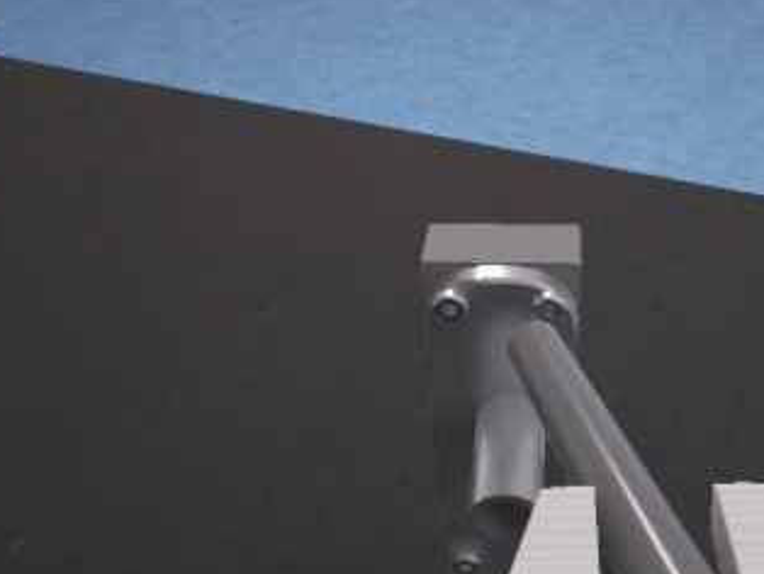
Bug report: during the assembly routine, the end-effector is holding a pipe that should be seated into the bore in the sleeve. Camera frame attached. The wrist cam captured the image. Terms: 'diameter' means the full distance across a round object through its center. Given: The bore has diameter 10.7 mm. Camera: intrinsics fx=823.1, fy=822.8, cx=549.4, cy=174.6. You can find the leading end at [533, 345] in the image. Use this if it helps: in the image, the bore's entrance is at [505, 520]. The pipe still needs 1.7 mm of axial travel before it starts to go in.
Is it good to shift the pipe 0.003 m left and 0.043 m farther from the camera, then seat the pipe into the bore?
No. Swing the pipe's rear end 15.5° left and 15.2° farther from the camera, pivoting on its leading end. Then make that move, and guide it straight in.
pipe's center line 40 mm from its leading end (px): [631, 519]
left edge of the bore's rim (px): [475, 519]
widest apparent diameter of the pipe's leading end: 55 px
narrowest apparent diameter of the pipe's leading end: 47 px
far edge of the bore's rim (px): [504, 539]
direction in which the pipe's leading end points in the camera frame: [-0.28, -0.27, 0.92]
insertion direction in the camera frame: [0.00, -0.51, 0.86]
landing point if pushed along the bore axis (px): [533, 338]
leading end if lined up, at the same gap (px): [504, 528]
